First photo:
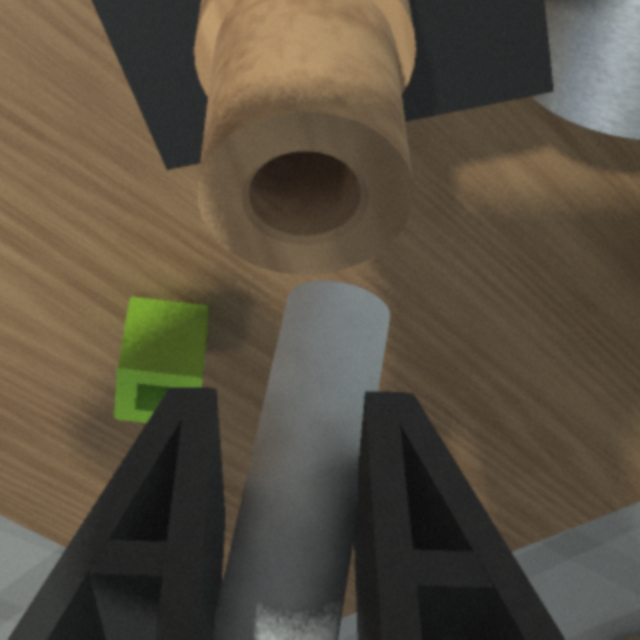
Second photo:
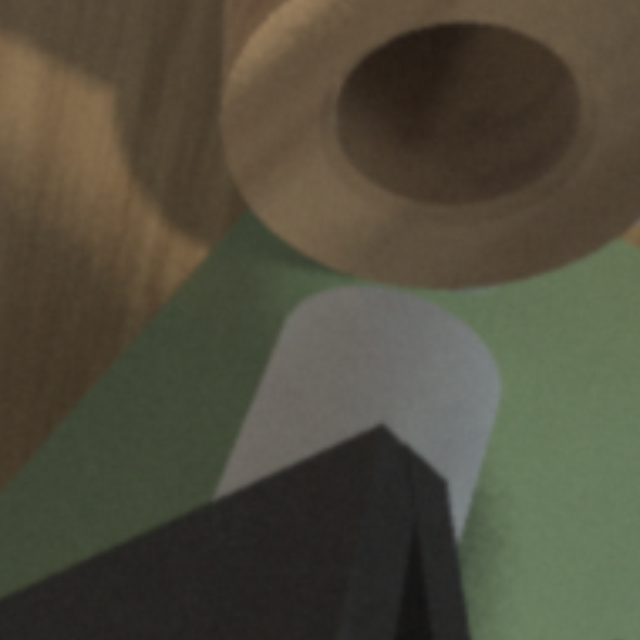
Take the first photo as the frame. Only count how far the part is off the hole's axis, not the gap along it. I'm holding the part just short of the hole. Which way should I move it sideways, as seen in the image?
Left.

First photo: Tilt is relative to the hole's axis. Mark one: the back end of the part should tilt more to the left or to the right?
right

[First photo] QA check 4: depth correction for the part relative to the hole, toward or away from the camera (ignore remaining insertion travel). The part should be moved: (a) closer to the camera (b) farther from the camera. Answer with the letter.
a

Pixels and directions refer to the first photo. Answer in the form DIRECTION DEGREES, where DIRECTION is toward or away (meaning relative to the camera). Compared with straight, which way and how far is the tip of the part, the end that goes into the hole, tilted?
toward 13
